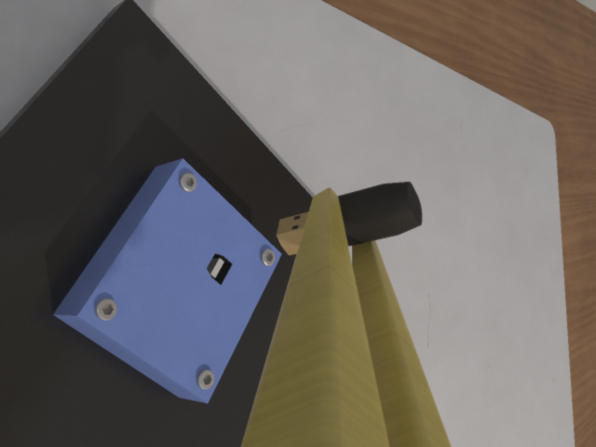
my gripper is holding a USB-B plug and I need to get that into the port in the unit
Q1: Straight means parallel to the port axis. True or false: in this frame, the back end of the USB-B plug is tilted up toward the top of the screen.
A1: True
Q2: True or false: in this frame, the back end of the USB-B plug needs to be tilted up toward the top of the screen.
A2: False
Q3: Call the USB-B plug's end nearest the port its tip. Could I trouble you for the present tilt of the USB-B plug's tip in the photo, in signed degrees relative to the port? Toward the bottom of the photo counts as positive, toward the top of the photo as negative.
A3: +7°
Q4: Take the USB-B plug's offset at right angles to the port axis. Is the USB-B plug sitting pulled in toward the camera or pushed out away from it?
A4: Pulled in toward the camera, 8 mm.
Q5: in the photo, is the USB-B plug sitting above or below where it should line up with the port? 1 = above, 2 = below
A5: 1
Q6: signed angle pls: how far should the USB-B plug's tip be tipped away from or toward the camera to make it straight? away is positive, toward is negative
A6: +18°
